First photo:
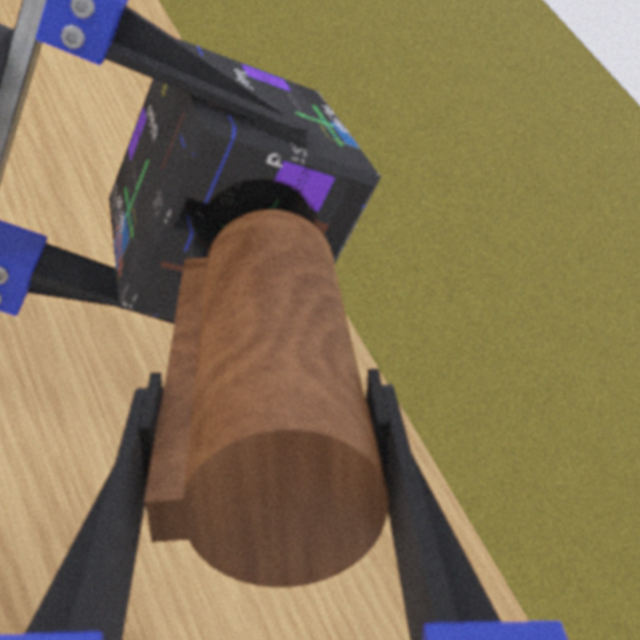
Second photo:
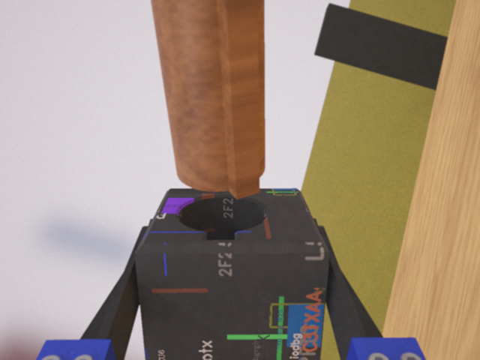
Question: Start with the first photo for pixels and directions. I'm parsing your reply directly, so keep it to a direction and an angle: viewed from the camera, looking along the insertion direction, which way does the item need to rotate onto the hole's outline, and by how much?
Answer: clockwise 26°

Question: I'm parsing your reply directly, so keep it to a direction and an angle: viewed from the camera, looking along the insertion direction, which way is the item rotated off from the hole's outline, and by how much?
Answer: counterclockwise 26°

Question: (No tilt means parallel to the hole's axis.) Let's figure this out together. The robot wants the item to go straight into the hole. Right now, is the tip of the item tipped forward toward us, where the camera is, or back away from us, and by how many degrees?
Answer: Back away from us, 11 degrees.

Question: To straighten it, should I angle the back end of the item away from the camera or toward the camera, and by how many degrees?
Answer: Away from the camera, 11 degrees

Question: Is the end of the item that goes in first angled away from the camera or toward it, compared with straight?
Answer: away

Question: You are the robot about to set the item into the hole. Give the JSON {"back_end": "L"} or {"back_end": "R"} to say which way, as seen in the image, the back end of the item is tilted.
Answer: {"back_end": "L"}

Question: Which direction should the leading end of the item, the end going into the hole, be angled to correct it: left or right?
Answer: left

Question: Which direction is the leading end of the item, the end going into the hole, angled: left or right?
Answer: right
